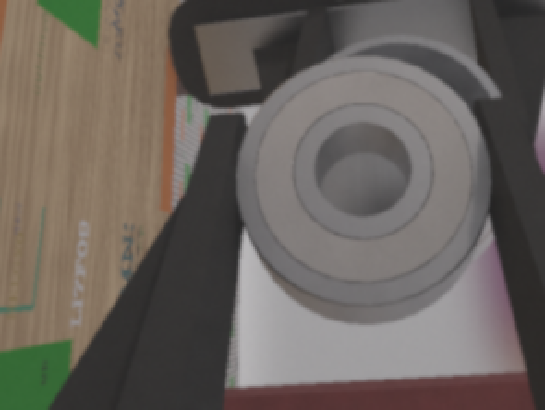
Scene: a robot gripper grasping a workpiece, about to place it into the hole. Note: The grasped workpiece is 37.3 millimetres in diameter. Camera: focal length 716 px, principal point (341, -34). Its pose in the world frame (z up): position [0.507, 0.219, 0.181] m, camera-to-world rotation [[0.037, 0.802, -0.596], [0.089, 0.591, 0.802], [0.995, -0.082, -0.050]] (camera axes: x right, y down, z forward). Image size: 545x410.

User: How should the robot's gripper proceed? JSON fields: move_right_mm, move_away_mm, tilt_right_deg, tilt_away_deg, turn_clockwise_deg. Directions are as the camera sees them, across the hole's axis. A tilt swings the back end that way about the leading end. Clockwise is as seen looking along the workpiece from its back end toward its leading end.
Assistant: {"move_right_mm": 8.2, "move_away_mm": 12.7, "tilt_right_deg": -7, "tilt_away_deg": 2, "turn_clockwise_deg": 0}

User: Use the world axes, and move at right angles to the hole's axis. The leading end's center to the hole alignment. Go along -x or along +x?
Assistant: -x

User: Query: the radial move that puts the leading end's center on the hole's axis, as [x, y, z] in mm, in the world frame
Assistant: [-14.4, -0.4, 4.5]

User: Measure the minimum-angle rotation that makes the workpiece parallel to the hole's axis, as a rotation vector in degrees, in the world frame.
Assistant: [8, 0, 0]

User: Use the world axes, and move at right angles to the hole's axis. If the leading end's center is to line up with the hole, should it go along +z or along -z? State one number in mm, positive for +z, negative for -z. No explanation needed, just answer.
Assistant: +4
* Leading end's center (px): (364, 195)
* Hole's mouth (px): (393, 134)
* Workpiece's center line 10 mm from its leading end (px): (363, 172)
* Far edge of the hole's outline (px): (360, 50)
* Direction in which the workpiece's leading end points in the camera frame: [0.05, 0.60, 0.80]
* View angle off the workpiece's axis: 19°
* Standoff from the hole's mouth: 11 mm
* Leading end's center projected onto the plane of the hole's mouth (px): (374, 217)
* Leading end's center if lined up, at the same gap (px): (385, 108)
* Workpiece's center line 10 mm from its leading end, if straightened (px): (354, 173)
